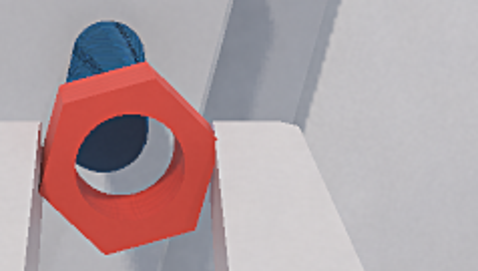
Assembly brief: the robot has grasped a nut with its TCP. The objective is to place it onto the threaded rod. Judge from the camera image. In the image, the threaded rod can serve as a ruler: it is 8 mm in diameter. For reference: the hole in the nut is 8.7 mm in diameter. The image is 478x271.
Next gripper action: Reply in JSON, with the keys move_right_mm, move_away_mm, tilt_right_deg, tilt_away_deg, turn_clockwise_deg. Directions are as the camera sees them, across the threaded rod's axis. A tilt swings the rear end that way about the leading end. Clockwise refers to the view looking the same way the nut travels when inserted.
{"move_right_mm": -1.6, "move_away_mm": -0.3, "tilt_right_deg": -5, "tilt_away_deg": 1, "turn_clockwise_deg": 0}
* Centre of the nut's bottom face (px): [122, 145]
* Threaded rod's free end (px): [103, 130]
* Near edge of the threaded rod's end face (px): [105, 86]
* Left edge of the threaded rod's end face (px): [58, 128]
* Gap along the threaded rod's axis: 3.3 mm
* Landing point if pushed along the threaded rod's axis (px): [122, 134]
